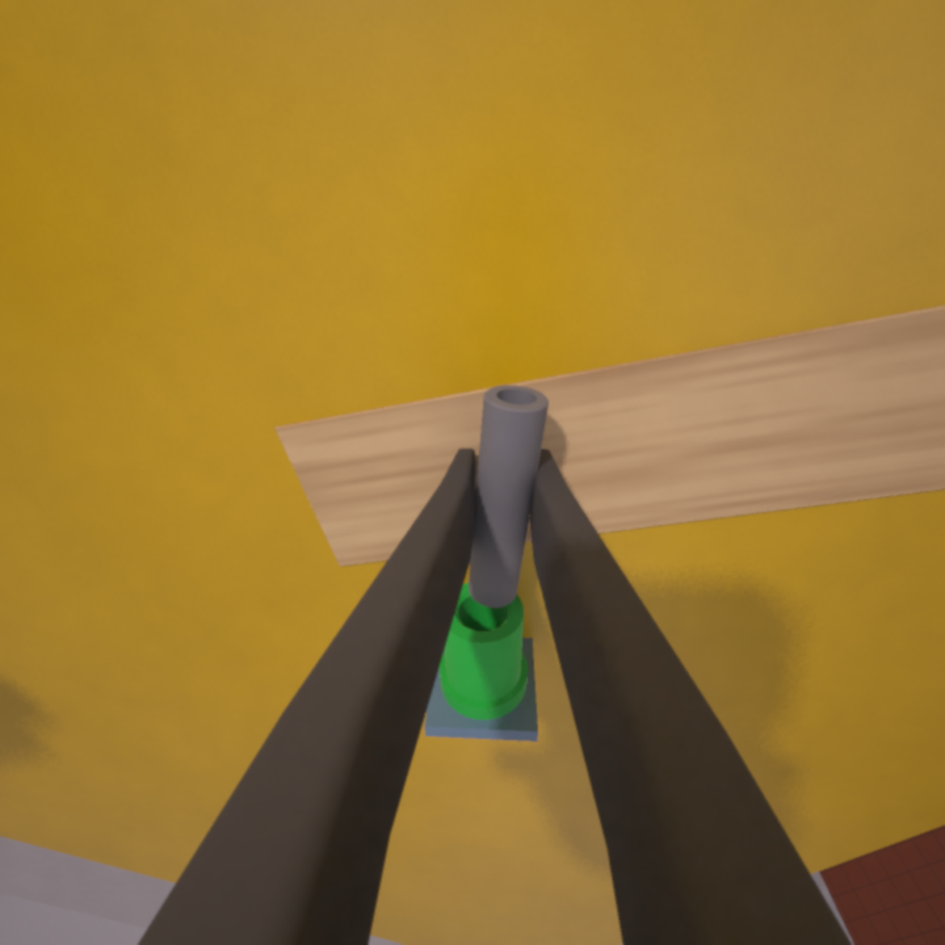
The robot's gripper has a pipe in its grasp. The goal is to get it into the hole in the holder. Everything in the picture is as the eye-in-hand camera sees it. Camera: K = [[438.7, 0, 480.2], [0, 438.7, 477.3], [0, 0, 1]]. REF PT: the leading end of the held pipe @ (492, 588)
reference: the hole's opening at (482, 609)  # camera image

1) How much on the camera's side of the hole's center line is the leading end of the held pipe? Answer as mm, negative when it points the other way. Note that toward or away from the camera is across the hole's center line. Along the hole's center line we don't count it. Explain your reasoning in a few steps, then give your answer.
Tip at (492, 588), hole at (482, 609)
Gap along the axis ≈ 4.3 mm
Pushed straight in, it lands at (492, 599)
Its miss has a component of 9.6 px away from the camera
Scale that way ≈ 2.68 px/mm
Offset = 9.6 / 2.68 = 3.6 mm
Answer: -3.6

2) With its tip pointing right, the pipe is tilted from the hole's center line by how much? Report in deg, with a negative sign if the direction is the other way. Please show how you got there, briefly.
Tip at (492, 588)
50 mm back along its center line: (512, 425)
If it were straight, that would be at (493, 420)
The difference has a component of 19.3 px right
At about 4.58 px/mm, that's 19.3 / 4.58 = 4.2 mm
Its rear end leans asin(4.2 / 50) = 5° that way, so its tip points left
Answer: -5

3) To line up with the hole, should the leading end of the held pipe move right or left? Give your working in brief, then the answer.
Tip at (492, 588), hole at (482, 609)
Gap along the axis ≈ 4.3 mm
Pushed straight in, it lands at (492, 599)
Its miss has a component of 9.8 px right
Scale that way ≈ 3.58 px/mm
Offset = 9.8 / 3.58 = 2.7 mm
Answer: left

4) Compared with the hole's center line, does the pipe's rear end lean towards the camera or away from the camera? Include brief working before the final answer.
If it were straight, the pipe would be seen about 46° from end-on
It's seen about 43° from end-on
Its rear end leans 46 - 43 = 3° towards the camera, so its tip points away from the camera
Answer: towards
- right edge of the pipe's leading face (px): (516, 589)
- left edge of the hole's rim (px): (457, 609)
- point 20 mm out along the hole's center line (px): (482, 552)
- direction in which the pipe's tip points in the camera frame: [-0.07, 0.84, 0.54]
